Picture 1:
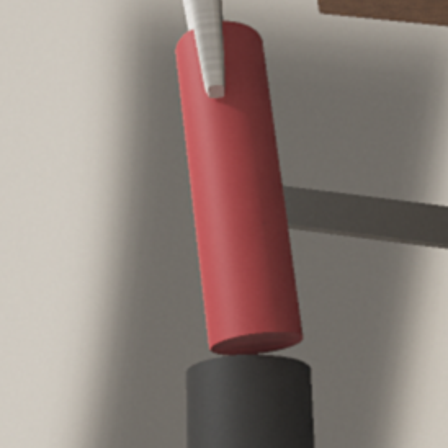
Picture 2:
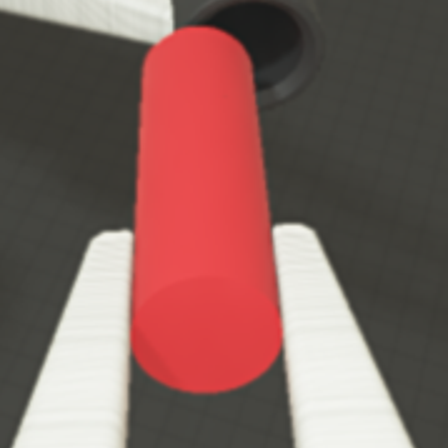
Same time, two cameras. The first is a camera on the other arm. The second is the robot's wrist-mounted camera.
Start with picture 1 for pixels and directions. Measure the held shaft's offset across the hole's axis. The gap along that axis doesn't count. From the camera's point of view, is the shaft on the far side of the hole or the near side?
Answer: The near side
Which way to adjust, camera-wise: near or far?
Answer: Far.
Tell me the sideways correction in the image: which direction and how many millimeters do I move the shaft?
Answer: Left, 2 mm
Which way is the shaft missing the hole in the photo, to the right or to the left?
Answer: It's missing it to the right.
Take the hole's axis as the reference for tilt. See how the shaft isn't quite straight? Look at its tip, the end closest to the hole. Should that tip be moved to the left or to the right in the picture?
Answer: Left
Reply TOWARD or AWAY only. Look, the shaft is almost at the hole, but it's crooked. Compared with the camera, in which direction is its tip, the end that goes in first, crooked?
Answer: AWAY
